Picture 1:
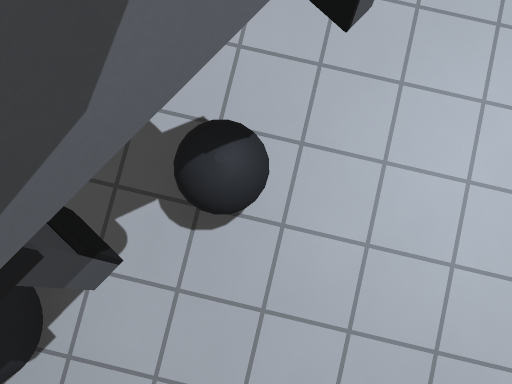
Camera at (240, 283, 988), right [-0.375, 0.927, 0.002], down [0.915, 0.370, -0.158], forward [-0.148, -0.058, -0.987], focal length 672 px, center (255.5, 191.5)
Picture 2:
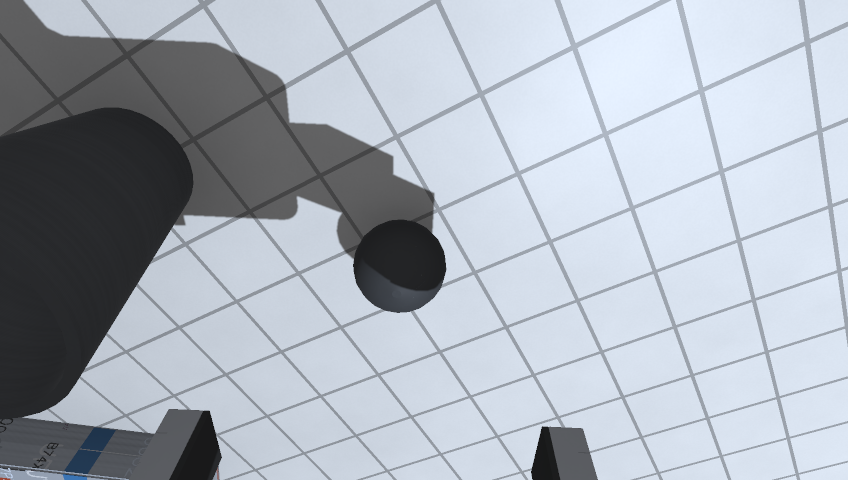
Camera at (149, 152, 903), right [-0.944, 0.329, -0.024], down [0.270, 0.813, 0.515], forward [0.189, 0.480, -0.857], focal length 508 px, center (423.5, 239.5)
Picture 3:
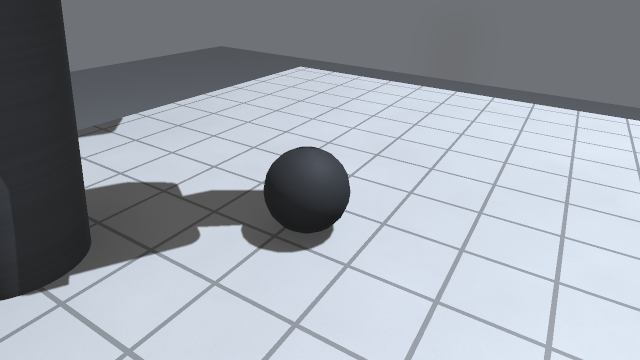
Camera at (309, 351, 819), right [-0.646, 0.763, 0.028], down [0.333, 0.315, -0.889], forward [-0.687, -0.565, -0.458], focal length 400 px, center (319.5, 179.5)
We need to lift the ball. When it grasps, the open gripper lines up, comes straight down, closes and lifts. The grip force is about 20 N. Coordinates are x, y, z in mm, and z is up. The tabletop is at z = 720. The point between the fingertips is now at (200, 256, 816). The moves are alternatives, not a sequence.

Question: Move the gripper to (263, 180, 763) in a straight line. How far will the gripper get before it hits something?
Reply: About 28 mm

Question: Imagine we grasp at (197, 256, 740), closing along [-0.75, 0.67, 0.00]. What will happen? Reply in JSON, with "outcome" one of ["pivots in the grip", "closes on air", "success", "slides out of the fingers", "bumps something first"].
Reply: {"outcome": "success"}

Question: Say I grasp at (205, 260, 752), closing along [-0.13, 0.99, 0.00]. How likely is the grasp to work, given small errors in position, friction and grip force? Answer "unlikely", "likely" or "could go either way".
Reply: unlikely
